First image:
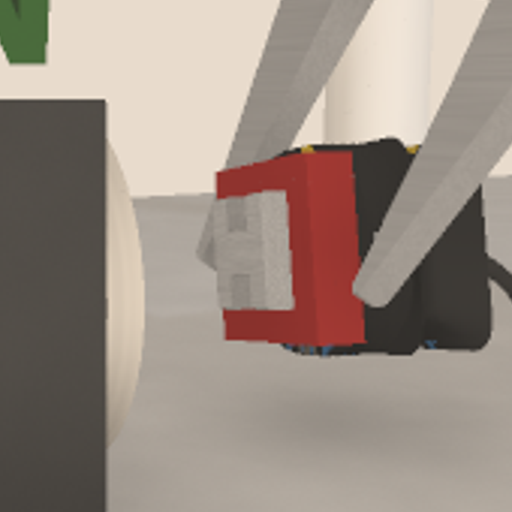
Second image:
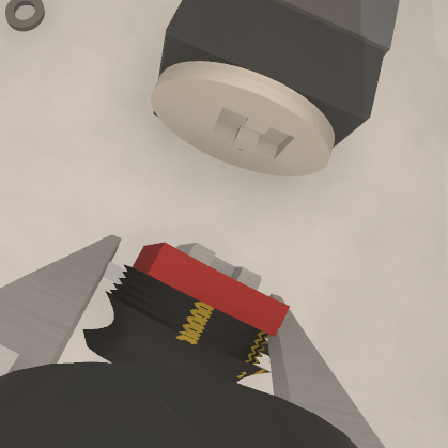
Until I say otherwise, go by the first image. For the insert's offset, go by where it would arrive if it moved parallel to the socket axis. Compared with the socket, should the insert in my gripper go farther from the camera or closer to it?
It should go closer to the camera.

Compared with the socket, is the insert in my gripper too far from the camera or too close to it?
It's too far from the camera.

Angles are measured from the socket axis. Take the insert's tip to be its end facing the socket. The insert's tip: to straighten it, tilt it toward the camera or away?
Toward, by 6°.
